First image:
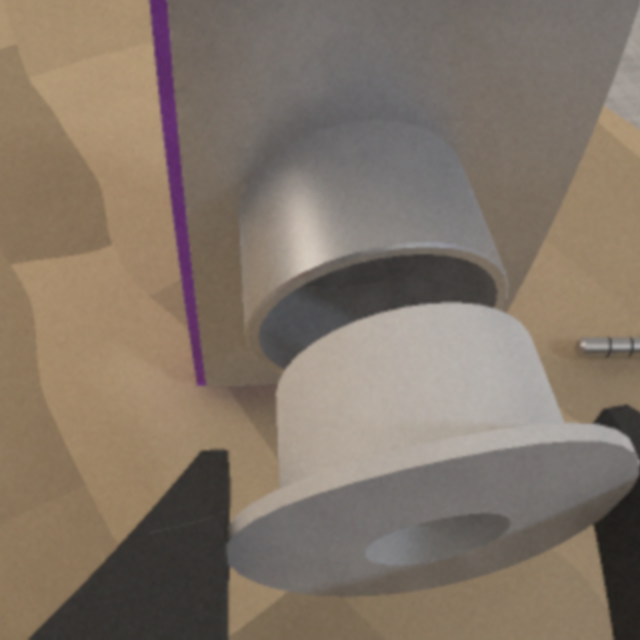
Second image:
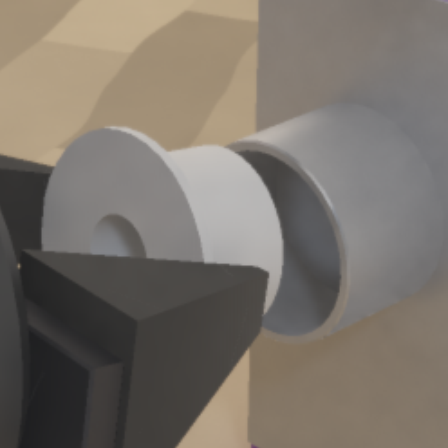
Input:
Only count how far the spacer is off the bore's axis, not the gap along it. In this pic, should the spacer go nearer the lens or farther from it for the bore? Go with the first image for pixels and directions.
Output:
Farther
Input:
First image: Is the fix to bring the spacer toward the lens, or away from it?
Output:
Away from the lens, 6 mm.
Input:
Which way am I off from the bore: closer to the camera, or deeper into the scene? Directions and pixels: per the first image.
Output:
Closer to the camera.
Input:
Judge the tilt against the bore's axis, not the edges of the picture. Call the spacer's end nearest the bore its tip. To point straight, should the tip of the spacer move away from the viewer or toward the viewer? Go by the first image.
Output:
toward
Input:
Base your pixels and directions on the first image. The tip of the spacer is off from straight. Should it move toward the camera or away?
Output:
toward
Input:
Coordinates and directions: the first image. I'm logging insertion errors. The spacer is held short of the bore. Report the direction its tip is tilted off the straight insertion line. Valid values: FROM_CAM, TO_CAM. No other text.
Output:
FROM_CAM
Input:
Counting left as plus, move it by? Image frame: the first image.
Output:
2 mm
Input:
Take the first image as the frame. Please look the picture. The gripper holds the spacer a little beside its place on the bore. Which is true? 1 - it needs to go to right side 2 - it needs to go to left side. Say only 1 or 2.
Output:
2
